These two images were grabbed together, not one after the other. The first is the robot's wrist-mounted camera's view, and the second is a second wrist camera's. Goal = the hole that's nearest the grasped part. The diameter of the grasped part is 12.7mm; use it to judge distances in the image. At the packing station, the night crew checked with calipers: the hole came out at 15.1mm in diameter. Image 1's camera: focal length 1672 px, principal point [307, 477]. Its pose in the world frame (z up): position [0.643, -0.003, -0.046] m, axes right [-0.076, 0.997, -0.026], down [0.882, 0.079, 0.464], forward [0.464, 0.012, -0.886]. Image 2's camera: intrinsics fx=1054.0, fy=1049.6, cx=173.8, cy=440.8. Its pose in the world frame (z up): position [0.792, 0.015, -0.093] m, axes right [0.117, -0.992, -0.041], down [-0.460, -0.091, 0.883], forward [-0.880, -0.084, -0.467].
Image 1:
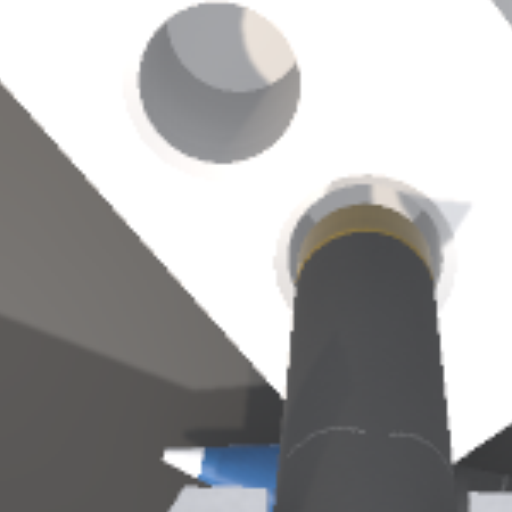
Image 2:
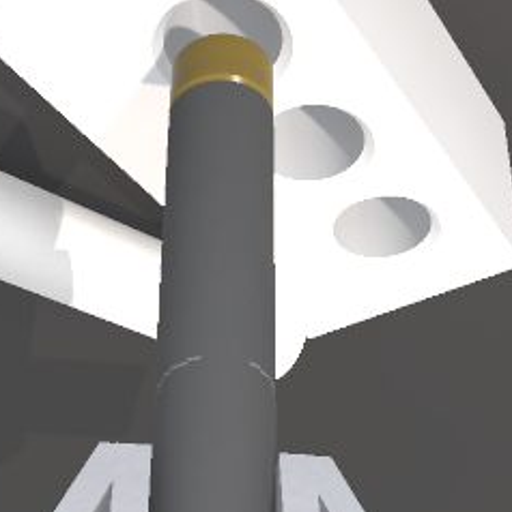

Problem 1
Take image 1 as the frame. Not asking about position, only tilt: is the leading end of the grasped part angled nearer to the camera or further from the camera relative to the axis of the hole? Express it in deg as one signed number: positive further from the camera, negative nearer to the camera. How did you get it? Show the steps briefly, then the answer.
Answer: Leading end at [364, 264]
30 mm back along its center line: [365, 397]
If it were straight, that would be at [366, 397]
The difference has a component of 0.0 px further from the camera
At about 11.48 px/mm, that's 0.0 / 11.48 = 0.0 mm
Its back end leans asin(0.0 / 30) = 0° that way
Answer: 0

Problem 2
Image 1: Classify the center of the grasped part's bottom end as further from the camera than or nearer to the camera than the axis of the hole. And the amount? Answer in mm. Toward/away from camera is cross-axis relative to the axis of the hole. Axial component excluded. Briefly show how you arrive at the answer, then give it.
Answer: Image 1: leading end at [364, 264], hole at [365, 264]
Image 2: leading end at [222, 68], hole at [222, 49]
Let g be the gap along the axis, d the offset away from image 1's camera, and s the offset to the right in image 1
s ≈ -0.1 mm
In image 1 it looks 0.1 mm out along the axis: 0.35 g + 0.94 d = 0.1
In image 2 it looks 2.3 mm out along the axis: 0.66 g - 0.75 d - 0.02 s = 2.3
Solving: g = 2.5 mm, d = -0.8 mm
Answer: 0.8 mm nearer

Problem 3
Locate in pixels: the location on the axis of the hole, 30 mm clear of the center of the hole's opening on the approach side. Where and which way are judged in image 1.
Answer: [367, 394]

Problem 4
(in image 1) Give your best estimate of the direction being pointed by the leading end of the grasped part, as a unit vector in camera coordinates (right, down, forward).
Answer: [0.03, -0.46, 0.89]

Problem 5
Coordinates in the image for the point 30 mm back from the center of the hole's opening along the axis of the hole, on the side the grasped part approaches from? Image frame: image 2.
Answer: [217, 237]

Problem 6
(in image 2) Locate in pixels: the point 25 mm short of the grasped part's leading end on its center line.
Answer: [218, 224]

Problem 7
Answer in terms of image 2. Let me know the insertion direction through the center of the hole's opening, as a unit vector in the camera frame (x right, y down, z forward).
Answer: [0.04, -0.88, 0.47]

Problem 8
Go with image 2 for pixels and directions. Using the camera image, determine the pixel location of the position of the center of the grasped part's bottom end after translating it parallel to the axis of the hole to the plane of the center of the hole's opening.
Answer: [222, 55]

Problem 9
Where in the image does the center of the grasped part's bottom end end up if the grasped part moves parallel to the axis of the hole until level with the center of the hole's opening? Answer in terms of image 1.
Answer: [364, 255]

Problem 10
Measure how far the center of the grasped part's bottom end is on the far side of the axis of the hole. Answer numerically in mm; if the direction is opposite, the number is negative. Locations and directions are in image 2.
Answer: 0.8
